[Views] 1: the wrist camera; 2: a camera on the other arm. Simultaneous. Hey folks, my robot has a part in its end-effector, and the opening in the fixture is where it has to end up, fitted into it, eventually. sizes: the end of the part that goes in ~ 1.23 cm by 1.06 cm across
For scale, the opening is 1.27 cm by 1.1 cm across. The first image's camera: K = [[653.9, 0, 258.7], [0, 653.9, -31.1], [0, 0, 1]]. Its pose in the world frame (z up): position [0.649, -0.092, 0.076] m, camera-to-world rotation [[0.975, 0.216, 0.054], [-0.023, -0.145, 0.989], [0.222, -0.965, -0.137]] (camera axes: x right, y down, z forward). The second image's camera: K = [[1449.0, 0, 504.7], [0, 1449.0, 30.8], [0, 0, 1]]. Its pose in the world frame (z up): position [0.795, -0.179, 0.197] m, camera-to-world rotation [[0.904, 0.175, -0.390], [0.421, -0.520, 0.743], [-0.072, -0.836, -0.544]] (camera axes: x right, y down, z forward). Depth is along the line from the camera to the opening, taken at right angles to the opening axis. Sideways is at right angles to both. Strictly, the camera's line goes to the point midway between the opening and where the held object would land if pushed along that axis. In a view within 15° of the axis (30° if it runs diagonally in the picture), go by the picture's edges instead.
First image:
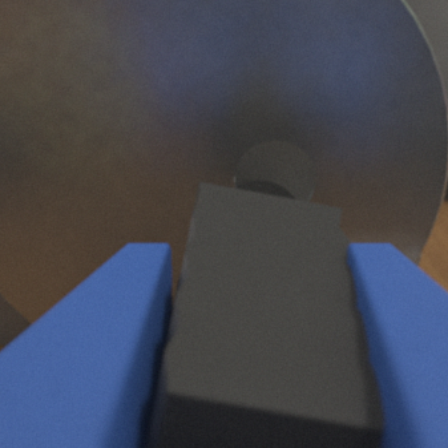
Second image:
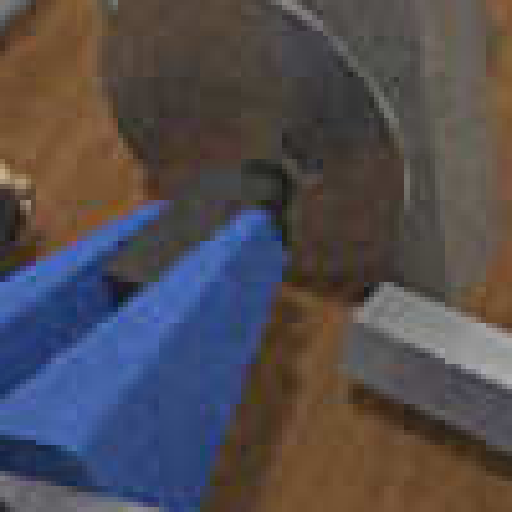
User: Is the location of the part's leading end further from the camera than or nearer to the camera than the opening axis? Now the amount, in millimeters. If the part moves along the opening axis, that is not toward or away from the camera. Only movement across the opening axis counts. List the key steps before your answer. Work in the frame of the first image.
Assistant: The first image: tip at (258,219), opening at (275,179)
The second image: tip at (270,181), opening at (298,151)
Let g be the gap along the axis, d the offset away from the first image's camera, and s the offset to the right in the first image
s ≈ -2.2 mm
In the first image it looks 4.5 mm out along the axis: 0.44 g + 0.9 d + 0.03 s = 4.5
In the second image it looks 7.3 mm out along the axis: 0.78 g + 0.36 d - 0.51 s = 7.3
Solving: g = 7.2 mm, d = 1.6 mm
Answer: further, 1.6 mm
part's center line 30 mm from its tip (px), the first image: (258,423)
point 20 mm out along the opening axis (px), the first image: (280,269)
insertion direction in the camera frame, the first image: [0.00, -0.14, 0.99]
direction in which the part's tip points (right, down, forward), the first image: [0.00, -0.15, 0.99]
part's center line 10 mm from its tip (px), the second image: (238,215)
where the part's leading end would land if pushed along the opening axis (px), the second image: (292,158)
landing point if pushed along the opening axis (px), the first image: (258,191)
